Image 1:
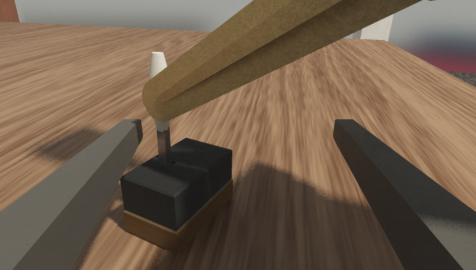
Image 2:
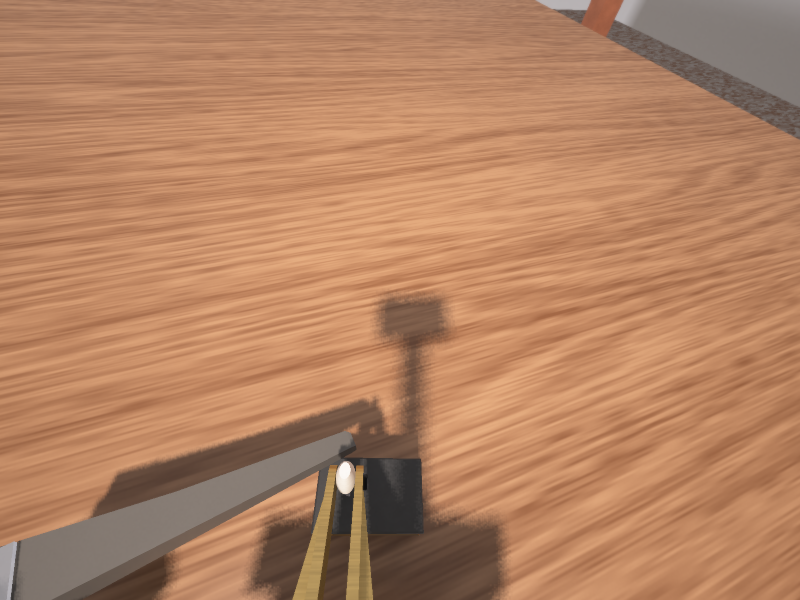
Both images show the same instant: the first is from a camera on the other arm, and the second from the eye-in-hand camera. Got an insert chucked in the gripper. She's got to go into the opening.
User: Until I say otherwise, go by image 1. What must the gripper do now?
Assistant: Shift the insert 1.8 mm right and 6.4 mm away from the camera. Then slide it straight in.
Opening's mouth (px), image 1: (168, 162)
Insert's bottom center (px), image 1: (164, 163)
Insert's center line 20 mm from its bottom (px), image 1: (161, 117)
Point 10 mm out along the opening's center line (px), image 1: (167, 140)
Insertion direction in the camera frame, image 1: [-0.03, 0.91, 0.41]
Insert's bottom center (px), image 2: (347, 488)
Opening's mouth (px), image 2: (363, 481)
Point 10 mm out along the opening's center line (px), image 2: (363, 478)
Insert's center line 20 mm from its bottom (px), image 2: (346, 481)
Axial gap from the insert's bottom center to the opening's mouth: 2.9 mm
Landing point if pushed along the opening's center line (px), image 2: (347, 489)
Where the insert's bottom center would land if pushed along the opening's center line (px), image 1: (165, 169)
